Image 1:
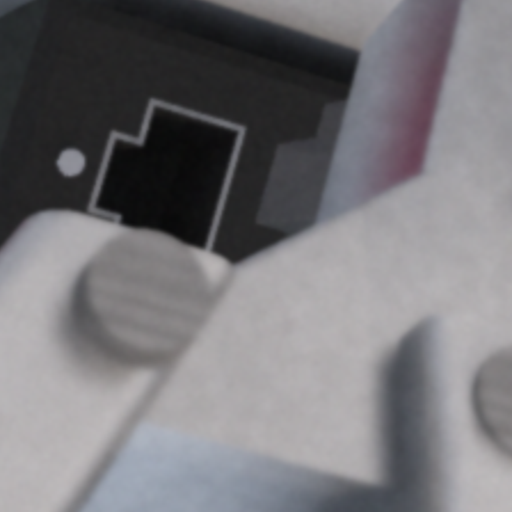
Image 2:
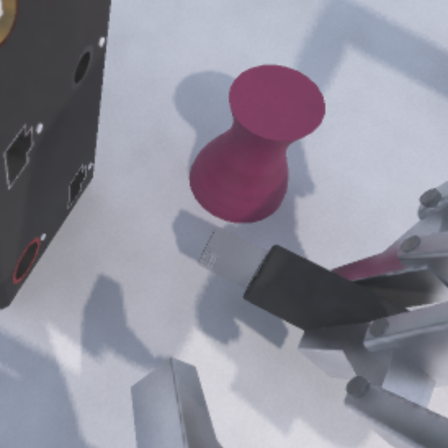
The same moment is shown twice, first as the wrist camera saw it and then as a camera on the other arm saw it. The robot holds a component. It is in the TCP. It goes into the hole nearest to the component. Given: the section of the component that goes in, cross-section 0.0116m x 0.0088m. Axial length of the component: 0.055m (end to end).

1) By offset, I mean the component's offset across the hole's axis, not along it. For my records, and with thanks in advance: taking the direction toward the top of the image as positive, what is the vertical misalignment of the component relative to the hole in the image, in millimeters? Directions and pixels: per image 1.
-2.7 mm

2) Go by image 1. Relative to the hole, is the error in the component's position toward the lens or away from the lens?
Toward the lens
